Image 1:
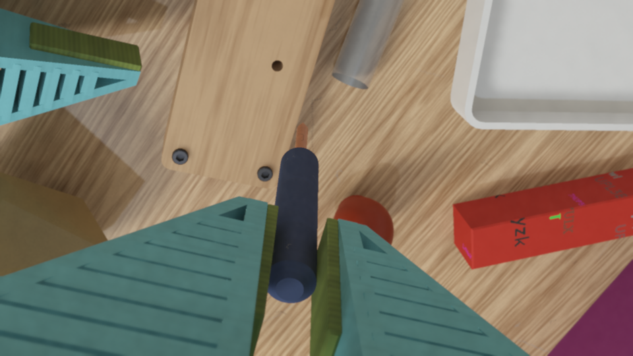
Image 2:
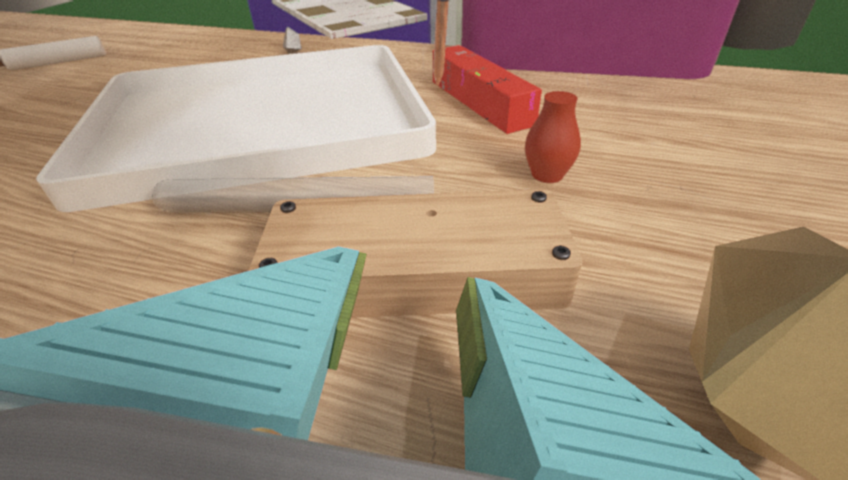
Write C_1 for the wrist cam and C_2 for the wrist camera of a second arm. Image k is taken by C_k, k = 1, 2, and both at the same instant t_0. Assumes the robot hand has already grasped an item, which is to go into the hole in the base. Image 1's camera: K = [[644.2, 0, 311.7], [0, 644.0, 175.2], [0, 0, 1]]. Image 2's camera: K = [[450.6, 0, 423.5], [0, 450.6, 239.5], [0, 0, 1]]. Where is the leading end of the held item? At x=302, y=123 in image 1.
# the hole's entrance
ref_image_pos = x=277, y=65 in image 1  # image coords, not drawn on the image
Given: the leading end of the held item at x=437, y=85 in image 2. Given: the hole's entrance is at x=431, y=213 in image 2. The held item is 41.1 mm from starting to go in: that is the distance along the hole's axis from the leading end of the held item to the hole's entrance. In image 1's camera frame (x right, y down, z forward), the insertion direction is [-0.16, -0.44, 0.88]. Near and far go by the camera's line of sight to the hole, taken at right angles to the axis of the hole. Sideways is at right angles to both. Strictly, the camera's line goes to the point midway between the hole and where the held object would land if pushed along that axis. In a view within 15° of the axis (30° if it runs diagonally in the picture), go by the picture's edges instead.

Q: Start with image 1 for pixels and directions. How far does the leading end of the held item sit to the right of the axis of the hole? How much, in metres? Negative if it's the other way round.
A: 0.0006
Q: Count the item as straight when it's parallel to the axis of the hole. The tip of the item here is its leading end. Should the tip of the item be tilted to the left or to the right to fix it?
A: The tip should be tilted to the left.
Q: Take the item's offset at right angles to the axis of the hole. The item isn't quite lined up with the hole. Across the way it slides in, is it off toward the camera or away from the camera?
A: away
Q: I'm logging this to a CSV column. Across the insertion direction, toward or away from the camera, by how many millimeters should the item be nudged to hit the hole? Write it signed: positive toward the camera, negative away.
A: 3.5
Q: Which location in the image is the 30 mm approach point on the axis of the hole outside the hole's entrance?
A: x=290, y=97
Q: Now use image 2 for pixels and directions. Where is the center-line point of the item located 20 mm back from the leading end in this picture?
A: x=442, y=9
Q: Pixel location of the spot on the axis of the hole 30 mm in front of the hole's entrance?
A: x=429, y=128
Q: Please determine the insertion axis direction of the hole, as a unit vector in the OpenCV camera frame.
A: [0.03, 0.77, 0.64]
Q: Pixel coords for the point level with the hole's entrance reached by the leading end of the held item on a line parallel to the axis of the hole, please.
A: x=438, y=208
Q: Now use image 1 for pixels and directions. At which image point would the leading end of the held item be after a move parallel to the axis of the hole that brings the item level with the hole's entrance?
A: x=283, y=75
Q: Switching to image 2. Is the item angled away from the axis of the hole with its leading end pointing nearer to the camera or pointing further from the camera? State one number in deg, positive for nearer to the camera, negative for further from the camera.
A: -10
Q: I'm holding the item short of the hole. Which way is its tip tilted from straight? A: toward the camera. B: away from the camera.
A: B
